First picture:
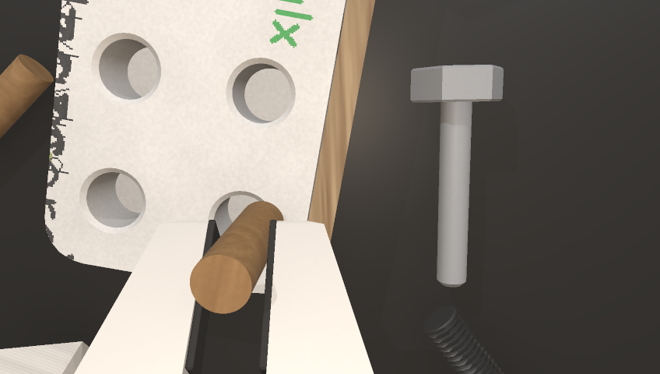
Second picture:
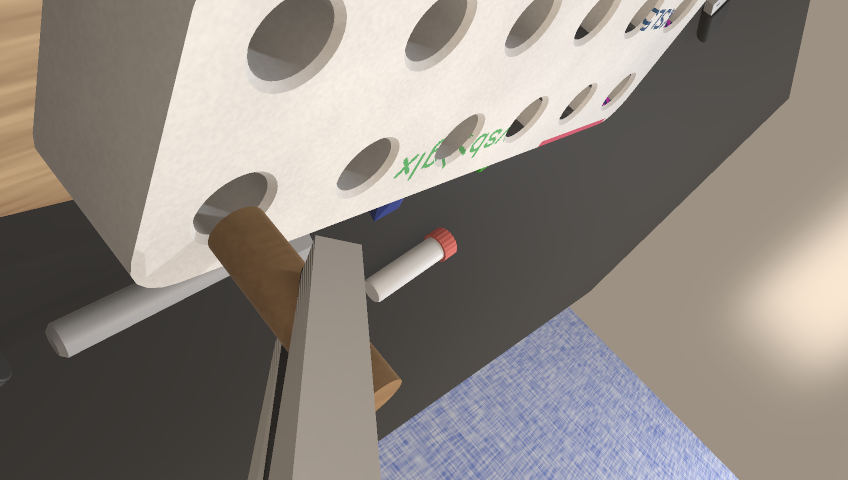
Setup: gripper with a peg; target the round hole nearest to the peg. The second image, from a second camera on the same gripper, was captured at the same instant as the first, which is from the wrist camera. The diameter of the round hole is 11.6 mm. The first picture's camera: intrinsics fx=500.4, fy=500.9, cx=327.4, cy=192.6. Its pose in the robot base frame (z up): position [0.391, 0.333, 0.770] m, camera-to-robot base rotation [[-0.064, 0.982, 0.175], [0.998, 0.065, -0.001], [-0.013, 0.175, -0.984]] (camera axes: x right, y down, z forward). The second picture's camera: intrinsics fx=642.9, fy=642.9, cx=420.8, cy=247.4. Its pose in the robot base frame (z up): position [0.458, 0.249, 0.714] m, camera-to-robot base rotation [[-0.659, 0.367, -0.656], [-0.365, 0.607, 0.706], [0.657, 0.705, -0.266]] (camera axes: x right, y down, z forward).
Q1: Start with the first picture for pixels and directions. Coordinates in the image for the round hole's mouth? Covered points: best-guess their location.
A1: [241, 223]
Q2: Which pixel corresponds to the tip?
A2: [262, 222]
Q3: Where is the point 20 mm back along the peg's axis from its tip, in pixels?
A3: [239, 256]
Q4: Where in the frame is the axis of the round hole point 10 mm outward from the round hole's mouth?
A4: [231, 236]
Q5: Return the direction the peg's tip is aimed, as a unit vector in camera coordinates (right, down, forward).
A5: [0.06, -0.23, 0.97]
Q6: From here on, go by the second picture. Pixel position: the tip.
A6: [237, 230]
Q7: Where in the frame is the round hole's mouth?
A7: [235, 209]
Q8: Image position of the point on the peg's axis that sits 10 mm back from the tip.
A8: [277, 280]
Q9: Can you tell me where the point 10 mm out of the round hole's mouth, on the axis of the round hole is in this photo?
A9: [280, 262]
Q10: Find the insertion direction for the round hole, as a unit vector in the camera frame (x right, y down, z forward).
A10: [-0.66, -0.71, 0.27]
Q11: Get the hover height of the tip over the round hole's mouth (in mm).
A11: 0.5
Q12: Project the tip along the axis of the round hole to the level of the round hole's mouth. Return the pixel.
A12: [235, 227]
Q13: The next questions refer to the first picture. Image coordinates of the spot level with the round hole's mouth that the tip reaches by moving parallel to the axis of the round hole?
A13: [262, 221]
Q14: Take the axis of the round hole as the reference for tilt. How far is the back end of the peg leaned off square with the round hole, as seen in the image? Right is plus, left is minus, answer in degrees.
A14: -3°
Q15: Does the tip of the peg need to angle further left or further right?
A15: Further left
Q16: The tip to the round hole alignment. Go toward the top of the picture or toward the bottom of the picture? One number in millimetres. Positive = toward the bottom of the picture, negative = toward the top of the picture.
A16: +0.4
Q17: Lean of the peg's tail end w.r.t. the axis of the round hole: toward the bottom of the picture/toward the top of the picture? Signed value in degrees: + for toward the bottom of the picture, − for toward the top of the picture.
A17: +3
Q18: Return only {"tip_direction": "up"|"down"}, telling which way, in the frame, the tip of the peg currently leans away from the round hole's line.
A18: {"tip_direction": "up"}
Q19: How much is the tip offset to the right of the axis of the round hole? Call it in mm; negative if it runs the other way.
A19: +4.4
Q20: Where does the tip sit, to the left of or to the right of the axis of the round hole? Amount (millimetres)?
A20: 4.4 mm right
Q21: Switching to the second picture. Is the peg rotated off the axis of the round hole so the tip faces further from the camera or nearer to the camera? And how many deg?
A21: 4° further
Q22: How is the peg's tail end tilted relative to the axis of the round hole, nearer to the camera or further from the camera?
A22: nearer
